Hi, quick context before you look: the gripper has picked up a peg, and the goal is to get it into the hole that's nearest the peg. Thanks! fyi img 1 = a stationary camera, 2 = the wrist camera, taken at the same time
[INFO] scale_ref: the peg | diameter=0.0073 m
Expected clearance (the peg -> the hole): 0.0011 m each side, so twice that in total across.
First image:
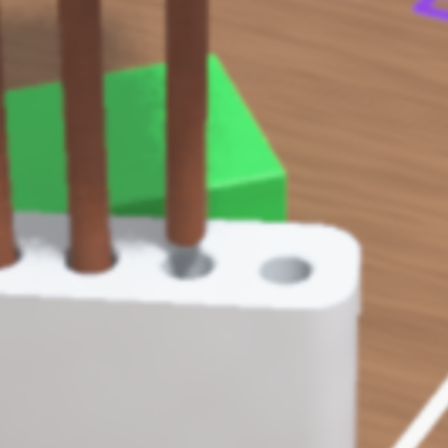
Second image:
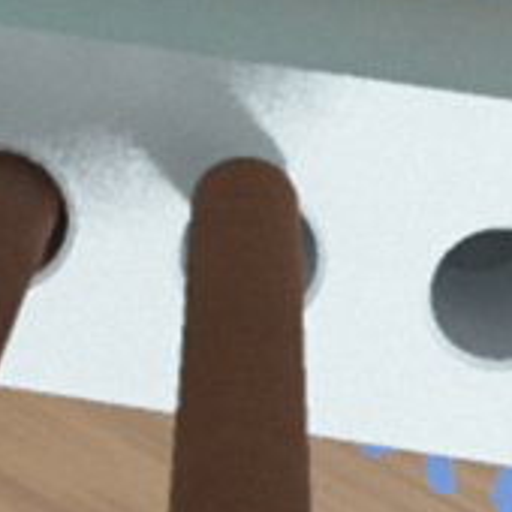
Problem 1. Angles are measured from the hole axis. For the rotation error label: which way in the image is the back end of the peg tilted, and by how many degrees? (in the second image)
Right, 2°
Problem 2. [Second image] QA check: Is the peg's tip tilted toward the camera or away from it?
The tip is tilted 8° toward the camera.
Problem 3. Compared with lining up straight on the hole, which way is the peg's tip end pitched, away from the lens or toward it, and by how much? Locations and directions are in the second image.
Toward the lens, 8°
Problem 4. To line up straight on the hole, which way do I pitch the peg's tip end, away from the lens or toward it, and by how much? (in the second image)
Away from the lens, 8°
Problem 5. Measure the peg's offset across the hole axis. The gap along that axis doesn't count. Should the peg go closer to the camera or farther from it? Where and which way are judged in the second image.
Farther
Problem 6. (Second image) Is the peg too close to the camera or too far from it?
Too close
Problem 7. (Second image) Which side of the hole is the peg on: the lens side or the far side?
the lens side
